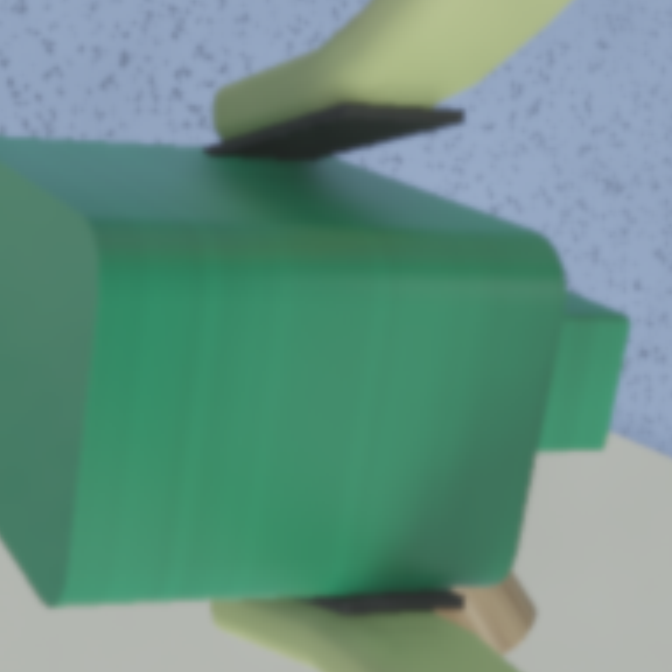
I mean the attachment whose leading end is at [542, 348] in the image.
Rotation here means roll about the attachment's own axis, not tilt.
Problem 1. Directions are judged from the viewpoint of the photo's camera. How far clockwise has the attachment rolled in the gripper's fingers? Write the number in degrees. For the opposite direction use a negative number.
+17
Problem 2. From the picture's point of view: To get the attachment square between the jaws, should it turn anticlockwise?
yes
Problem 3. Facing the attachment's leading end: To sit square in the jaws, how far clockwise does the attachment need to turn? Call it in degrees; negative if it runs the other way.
+17
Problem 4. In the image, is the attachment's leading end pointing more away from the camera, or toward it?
away
